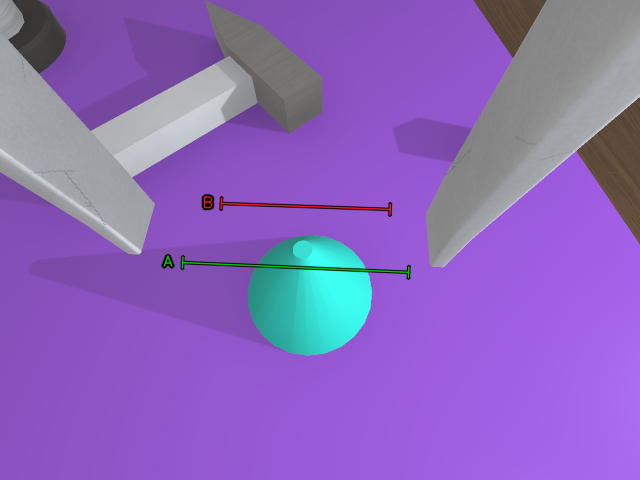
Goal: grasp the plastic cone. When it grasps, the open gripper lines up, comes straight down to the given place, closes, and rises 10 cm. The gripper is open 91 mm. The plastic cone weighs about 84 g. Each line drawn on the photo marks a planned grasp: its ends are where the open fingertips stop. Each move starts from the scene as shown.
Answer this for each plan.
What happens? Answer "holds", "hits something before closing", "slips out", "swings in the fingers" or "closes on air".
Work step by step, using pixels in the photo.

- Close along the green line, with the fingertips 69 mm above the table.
Open fingertips: (182, 262) and (408, 272)
Way in: clear.
Between the pads: nothing. They close 8 mm short of it.
Answer: closes on air

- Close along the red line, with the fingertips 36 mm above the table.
Open fingertips: (221, 203) and (390, 209)
Way in: clear.
Between the pads: nothing. They close 9 mm to the side of it.
Answer: closes on air
